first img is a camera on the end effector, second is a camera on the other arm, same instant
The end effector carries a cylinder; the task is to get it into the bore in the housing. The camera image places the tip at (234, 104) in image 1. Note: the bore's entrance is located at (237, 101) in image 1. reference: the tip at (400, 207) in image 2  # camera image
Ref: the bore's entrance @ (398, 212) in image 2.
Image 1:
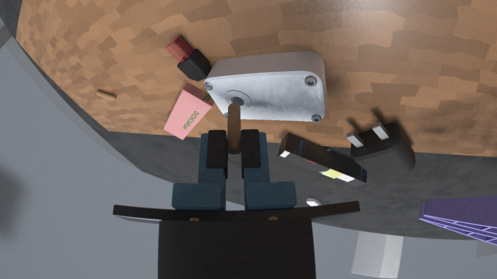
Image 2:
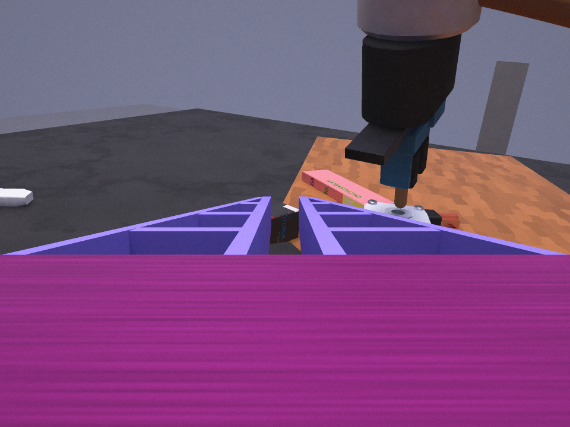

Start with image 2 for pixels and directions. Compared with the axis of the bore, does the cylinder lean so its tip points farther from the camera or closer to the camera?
farther

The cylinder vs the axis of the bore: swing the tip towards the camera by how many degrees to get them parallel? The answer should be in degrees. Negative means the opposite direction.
+18

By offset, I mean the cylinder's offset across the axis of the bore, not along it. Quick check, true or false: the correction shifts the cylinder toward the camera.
True

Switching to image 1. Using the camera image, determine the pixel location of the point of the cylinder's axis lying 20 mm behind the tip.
(234, 130)

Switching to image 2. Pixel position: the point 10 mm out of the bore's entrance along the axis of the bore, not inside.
(400, 197)

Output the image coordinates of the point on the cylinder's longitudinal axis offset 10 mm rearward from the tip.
(401, 194)

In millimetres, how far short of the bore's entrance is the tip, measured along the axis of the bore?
3.3 mm

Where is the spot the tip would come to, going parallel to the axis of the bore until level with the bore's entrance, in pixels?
(399, 211)

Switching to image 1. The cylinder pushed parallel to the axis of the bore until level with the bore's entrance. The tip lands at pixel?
(235, 100)
